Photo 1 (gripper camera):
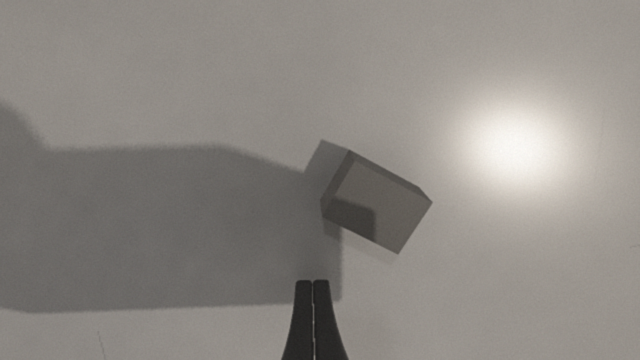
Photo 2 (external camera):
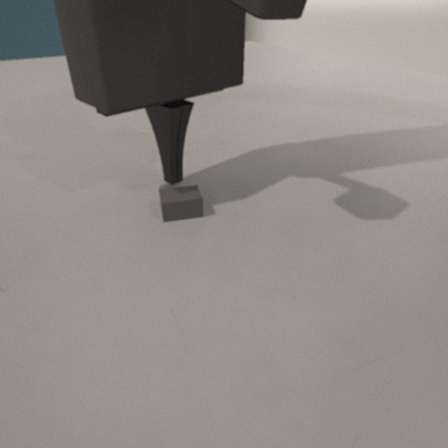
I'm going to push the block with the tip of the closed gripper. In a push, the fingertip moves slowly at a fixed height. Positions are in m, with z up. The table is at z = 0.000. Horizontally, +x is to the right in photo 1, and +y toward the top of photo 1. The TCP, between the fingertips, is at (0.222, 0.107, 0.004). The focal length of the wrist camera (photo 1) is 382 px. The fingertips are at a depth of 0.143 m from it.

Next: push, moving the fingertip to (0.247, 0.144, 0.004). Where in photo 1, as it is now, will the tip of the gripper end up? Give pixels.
(384, 199)

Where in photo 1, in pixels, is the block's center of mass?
(373, 201)

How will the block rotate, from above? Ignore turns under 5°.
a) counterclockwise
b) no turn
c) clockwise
a
